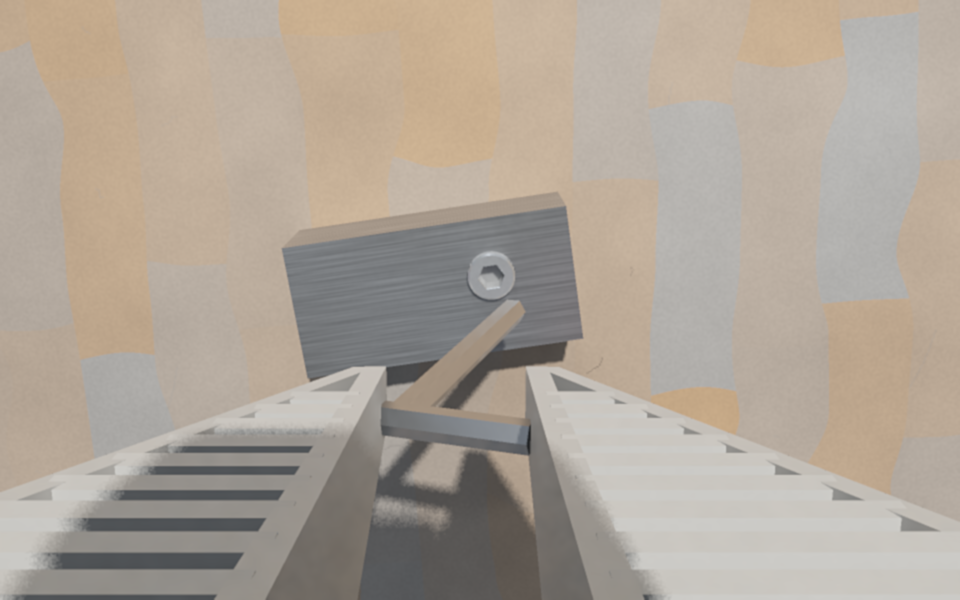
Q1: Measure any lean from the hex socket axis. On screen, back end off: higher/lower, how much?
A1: Lower, 2°
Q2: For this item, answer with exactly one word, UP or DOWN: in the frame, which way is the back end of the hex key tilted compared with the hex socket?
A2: DOWN
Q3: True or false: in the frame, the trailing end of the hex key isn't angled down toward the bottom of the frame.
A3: False
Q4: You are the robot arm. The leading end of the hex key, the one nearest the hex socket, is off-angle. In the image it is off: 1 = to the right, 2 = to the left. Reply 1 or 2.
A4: 1
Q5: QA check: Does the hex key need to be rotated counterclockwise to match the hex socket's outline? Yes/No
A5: Yes
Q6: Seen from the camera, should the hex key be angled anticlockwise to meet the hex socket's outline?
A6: Yes
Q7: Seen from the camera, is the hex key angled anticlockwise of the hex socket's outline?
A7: No
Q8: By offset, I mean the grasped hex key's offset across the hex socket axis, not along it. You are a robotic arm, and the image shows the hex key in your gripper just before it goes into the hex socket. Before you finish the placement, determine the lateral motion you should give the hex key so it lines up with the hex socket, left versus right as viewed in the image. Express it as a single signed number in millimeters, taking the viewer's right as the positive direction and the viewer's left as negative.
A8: -3.7 mm
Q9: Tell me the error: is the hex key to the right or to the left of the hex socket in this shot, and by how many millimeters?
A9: To the right, 3.7 millimeters
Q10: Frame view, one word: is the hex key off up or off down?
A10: down
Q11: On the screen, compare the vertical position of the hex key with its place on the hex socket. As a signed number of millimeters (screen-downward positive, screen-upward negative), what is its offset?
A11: +1.2 mm
